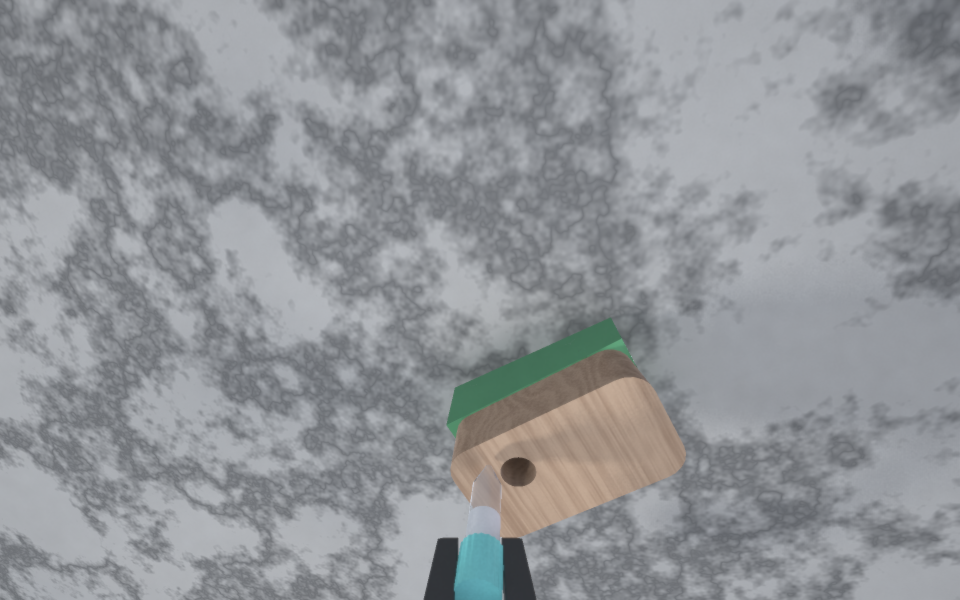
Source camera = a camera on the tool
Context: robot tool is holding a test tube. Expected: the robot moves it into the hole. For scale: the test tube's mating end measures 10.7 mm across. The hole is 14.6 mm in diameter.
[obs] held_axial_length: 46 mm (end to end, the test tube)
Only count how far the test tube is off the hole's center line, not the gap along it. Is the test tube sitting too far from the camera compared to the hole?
No
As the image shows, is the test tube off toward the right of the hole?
No
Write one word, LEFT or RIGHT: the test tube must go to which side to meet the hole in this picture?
RIGHT
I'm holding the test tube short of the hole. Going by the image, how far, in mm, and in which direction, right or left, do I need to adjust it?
11.7 mm, right
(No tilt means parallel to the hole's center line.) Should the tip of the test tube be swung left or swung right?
It should be swung left.
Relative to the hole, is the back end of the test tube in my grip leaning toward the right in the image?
No
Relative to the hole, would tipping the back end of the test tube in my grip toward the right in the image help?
Yes
